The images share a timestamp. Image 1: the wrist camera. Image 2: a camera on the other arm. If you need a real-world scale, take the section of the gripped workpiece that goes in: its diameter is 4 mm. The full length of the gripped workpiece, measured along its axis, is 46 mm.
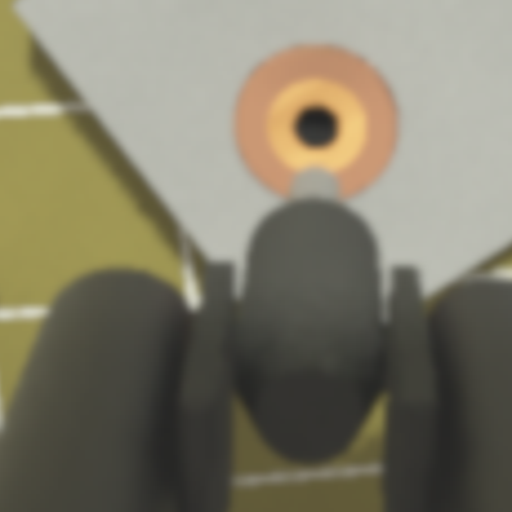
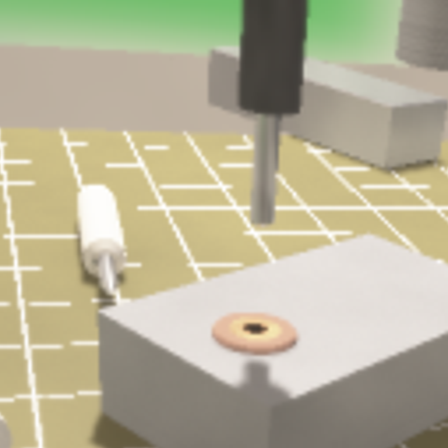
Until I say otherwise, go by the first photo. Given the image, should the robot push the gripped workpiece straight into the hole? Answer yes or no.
Yes. It's lined up and straight, so guide it straight in.
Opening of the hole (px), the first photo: [316, 127]
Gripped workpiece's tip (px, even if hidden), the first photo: [315, 187]
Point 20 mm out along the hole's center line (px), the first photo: [315, 192]
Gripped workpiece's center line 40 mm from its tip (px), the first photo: [310, 379]
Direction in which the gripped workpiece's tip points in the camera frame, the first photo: [-0.12, -0.33, 0.93]
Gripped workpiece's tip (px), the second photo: [261, 223]
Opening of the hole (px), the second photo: [255, 328]
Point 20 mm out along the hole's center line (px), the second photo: [262, 214]
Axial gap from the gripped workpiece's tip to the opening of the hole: 18.5 mm
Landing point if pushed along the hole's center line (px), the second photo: [255, 328]
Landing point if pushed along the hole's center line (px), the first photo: [316, 127]

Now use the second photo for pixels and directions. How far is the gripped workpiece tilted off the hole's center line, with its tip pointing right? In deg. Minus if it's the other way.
0
